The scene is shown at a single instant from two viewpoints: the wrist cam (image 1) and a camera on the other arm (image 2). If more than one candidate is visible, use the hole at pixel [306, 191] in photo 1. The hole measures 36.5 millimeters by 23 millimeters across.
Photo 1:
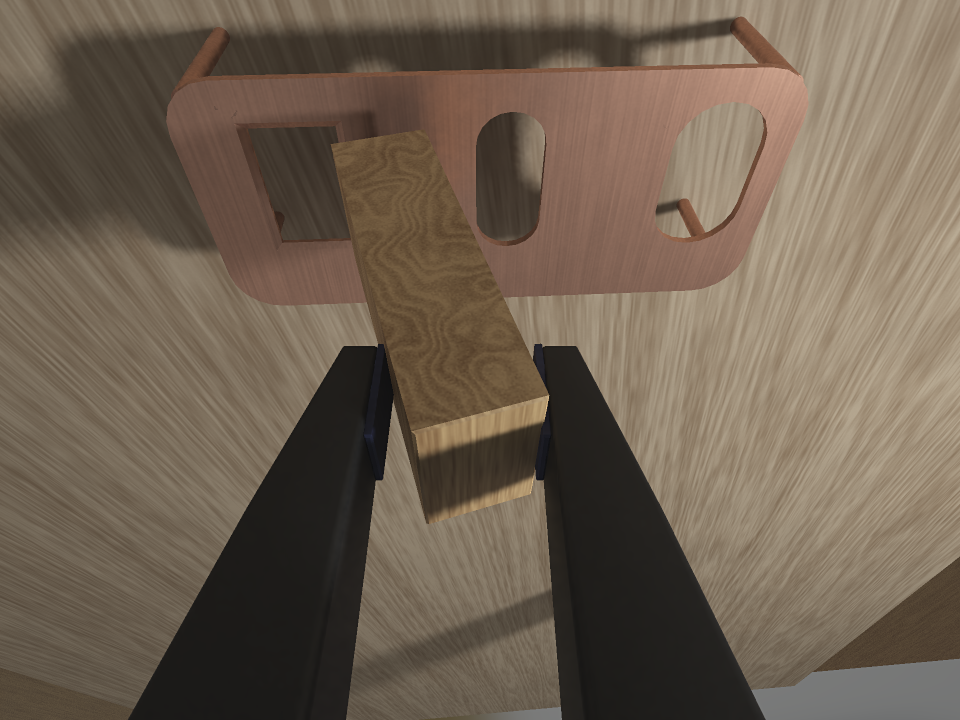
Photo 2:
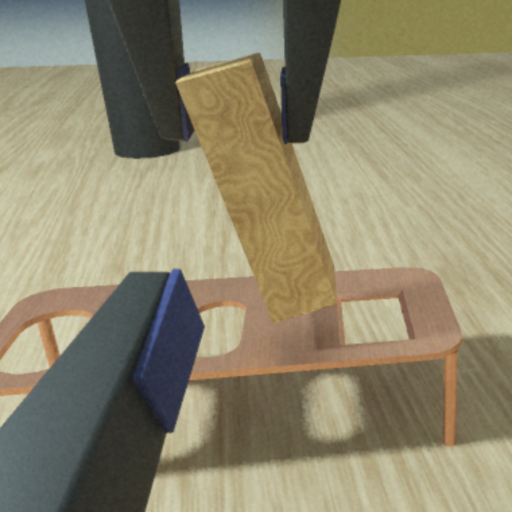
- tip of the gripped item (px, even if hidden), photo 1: (386, 198)
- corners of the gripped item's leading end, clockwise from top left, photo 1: (332, 144), (422, 130), (430, 242), (356, 257)
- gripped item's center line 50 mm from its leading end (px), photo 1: (436, 341)
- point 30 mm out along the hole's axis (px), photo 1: (288, 259)
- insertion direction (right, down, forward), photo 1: [-0.05, -0.75, 0.65]
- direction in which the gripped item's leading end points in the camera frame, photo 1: [-0.30, -0.76, 0.58]
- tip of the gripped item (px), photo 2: (306, 293)
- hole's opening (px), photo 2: (373, 315)
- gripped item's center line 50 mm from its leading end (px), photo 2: (256, 160)
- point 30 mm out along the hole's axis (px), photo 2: (370, 242)
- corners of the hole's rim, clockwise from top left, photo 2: (340, 296), (398, 292), (409, 336), (345, 341)
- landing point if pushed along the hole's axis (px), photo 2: (309, 328)
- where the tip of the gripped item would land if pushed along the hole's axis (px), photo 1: (389, 169)
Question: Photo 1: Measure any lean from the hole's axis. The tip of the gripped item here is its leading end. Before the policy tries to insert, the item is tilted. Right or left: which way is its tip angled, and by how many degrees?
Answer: Left, 15 degrees
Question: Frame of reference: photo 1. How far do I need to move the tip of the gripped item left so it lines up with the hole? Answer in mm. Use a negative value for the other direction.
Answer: 21.0
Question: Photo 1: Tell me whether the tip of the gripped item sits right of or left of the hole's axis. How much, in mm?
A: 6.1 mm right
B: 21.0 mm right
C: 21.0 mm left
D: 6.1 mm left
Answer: B
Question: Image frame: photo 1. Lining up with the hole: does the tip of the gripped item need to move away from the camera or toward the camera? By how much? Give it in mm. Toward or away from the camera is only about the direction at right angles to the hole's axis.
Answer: away, 13.3 mm
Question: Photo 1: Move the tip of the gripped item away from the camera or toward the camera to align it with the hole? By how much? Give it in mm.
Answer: away, 13.3 mm
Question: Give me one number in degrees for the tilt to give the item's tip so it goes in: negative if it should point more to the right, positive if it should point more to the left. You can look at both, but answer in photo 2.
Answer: +14°
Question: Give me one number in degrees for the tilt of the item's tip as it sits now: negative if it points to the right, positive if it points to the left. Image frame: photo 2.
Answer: -14°
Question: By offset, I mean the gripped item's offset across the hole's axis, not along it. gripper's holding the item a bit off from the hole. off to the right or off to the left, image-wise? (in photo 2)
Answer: to the left
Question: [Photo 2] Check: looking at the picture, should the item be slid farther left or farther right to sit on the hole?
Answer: Farther right
